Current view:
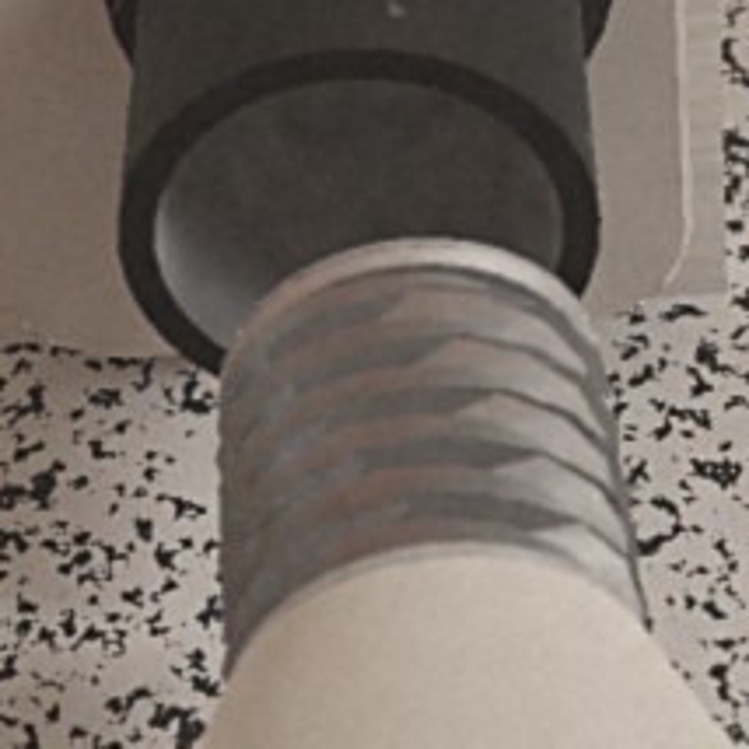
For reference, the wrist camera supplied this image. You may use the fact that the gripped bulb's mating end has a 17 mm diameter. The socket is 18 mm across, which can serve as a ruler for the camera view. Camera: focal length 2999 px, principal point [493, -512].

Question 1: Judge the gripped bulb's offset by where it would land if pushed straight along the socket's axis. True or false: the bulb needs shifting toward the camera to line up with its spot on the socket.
True
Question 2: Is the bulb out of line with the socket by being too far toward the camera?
No
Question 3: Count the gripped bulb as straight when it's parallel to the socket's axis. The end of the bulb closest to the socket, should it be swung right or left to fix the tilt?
It should be swung right.
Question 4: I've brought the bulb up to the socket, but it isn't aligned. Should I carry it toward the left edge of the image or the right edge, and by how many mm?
The left edge, 2.2 mm
